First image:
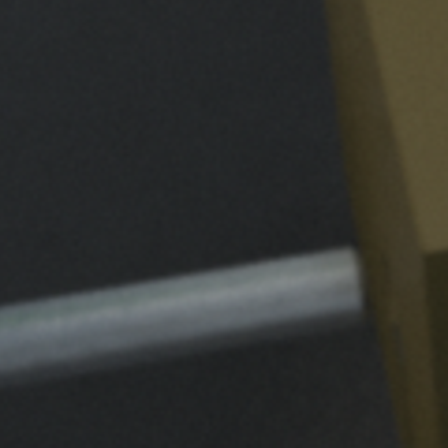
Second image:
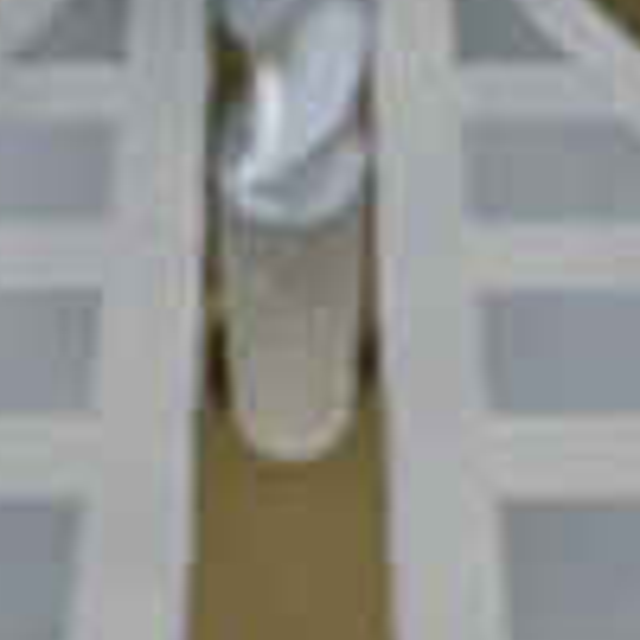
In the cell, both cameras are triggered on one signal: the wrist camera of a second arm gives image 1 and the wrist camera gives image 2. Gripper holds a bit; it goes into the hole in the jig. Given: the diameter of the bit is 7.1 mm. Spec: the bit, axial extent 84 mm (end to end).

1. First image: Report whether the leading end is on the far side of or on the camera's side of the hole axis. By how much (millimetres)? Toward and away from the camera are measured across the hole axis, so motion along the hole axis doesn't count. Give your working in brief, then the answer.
The first image: leading end at (363, 285), hole at (393, 309)
The second image: leading end at (292, 397), hole at (287, 341)
Let g be the gap along the axis, d the offset away from the first image's camera, and s the offset downward in the first image
s ≈ -2.7 mm
In the first image it looks 2.3 mm out along the axis: 1.0 g + 0.05 d = 2.3
In the second image it looks -3.0 mm out along the axis: 0.33 g + 0.74 d + 0.59 s = -3.0
Solving: g = 2.4 mm, d = -3.0 mm
So: Camera's side, 3.0 mm

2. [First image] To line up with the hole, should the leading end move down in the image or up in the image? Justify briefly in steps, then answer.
Leading end at (363, 285), hole at (393, 309)
Gap along the axis ≈ 2.4 mm
Pushed straight in, it lands at (389, 280)
Its miss has a component of 29.3 px up in the image
Scale that way ≈ 10.83 px/mm
Offset = 29.3 / 10.83 = 2.7 mm
So: Down

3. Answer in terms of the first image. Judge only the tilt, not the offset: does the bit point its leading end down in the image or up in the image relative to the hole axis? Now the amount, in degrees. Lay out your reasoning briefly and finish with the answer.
Leading end at (363, 285)
30 mm back along its center line: (30, 342)
If it were straight, that would be at (31, 347)
The difference has a component of 4.7 px up in the image
At about 11.2 px/mm, that's 4.7 / 11.2 = 0.4 mm
Its back end leans asin(0.4 / 30) = 1° that way, so its leading end points down in the image
So: Down, 1°
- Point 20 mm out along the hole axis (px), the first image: (176, 350)
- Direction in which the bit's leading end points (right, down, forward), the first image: [0.96, -0.14, 0.23]
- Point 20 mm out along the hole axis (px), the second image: (287, 208)
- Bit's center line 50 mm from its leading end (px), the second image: (289, 28)
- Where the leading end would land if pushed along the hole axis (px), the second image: (292, 411)

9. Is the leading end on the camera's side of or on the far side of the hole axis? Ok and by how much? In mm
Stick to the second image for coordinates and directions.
Camera's side, 4.0 mm
